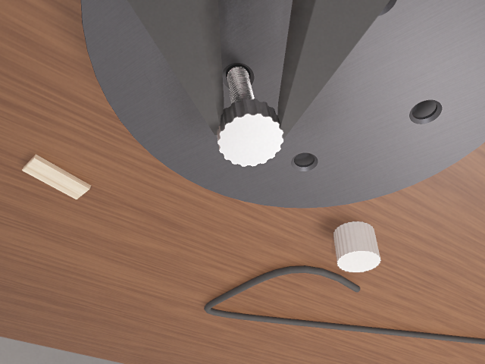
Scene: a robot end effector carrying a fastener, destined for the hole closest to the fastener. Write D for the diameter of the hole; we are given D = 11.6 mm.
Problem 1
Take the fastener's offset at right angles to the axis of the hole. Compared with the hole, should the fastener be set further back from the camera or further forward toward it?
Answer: Further back
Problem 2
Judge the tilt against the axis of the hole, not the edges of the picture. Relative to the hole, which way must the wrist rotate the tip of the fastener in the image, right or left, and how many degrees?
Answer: Right, 8 degrees
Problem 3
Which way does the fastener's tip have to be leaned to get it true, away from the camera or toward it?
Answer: Toward
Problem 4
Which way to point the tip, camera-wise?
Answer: Toward the camera.
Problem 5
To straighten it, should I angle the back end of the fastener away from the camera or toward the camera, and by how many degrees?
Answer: Away from the camera, 6 degrees
